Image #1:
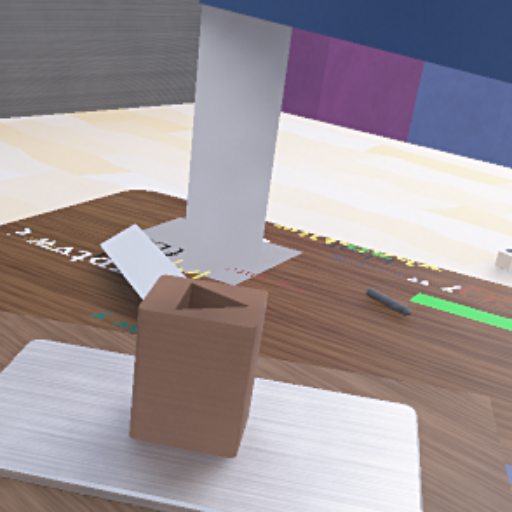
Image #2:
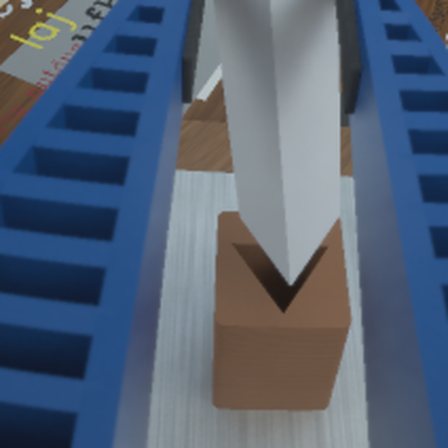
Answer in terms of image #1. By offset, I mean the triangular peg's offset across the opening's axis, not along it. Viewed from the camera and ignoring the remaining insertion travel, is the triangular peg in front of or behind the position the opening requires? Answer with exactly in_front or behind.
behind
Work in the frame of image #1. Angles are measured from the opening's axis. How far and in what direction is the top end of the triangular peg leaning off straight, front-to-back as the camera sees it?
7° toward the camera
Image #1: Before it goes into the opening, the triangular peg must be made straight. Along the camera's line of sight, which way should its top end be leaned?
Away from the camera
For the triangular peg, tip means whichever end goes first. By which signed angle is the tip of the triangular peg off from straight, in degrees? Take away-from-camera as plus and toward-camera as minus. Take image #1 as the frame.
+7°
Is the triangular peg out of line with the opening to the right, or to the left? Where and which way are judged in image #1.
right
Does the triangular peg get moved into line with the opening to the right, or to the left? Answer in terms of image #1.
left
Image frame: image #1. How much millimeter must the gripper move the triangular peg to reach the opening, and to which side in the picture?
0.8 mm to the left
